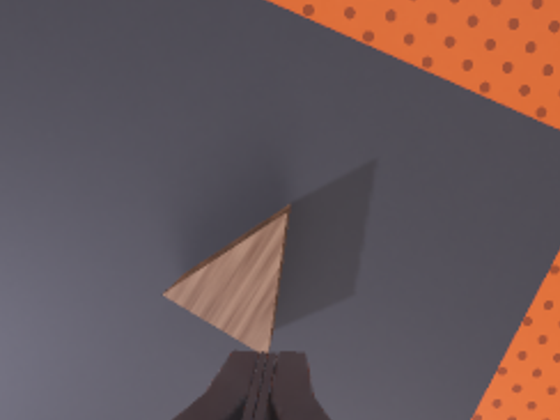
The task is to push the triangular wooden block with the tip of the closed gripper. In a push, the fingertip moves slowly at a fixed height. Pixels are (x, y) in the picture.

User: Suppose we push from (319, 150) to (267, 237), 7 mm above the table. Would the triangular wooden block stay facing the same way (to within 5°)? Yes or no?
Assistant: Yes
